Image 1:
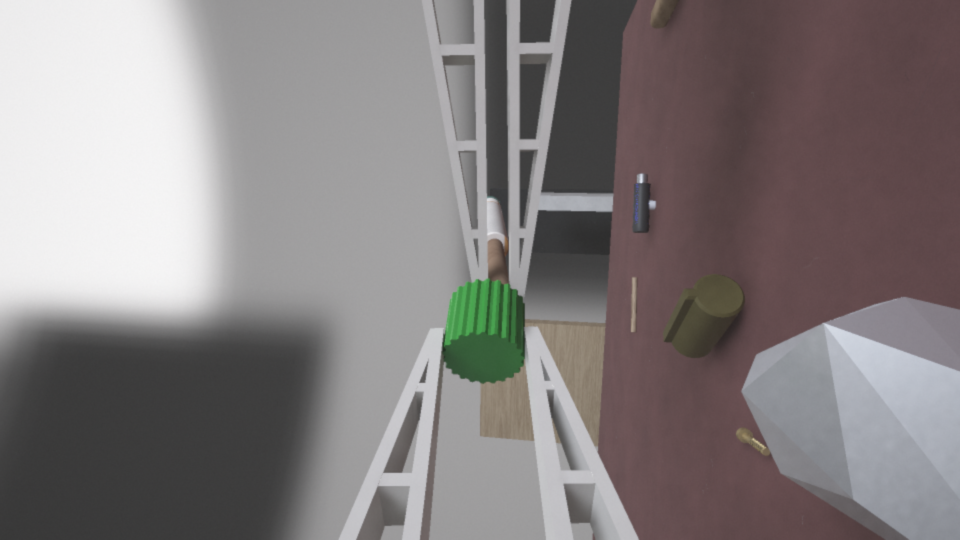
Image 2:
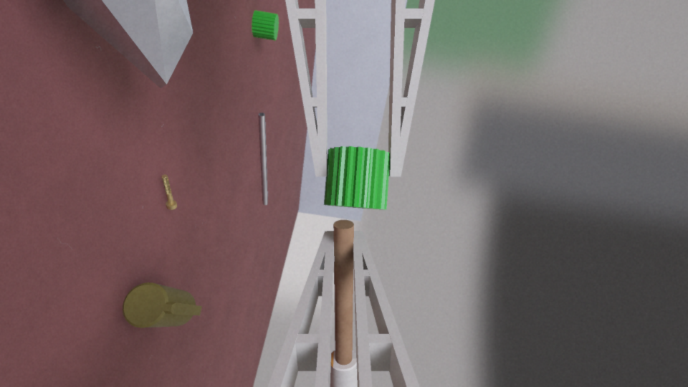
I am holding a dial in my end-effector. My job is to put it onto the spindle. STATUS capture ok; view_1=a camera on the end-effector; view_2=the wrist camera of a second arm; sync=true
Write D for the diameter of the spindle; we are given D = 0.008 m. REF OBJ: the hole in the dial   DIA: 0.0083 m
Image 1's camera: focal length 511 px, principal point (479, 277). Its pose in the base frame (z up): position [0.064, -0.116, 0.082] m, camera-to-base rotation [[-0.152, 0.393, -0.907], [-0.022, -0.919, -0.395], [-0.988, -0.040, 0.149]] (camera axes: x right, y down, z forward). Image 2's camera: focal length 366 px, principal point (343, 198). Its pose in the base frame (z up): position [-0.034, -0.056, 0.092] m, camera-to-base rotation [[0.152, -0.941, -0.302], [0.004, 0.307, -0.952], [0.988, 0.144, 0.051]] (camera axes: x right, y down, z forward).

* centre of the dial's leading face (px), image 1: (487, 305)
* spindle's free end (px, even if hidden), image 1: (500, 298)
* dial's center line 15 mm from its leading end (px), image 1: (484, 342)
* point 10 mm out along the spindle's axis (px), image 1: (501, 309)
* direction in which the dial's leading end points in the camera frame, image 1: [0.07, -0.68, 0.73]
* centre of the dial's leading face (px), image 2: (355, 207)
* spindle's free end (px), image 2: (343, 224)
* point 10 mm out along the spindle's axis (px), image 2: (343, 200)
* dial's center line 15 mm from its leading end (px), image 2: (358, 168)
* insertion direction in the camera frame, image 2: [0.00, 0.92, 0.40]
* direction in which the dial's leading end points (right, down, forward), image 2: [-0.08, 1.00, -0.04]
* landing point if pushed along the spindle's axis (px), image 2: (354, 224)
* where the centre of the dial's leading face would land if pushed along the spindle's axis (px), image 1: (487, 298)

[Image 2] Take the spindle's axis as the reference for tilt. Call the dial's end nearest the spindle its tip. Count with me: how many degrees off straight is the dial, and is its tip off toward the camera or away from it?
26 degrees, toward the camera.

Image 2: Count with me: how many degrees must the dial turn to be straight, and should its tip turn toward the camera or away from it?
26 degrees, away from the camera.

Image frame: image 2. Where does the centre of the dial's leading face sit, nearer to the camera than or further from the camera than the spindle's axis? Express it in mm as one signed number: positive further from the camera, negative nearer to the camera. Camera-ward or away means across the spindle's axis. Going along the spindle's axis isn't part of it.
-0.2

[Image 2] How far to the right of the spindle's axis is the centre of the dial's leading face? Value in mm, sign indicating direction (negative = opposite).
4.3

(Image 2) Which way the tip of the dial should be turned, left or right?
It should be turned to the right.

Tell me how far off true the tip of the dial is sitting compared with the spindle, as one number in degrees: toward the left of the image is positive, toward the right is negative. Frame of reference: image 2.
4°
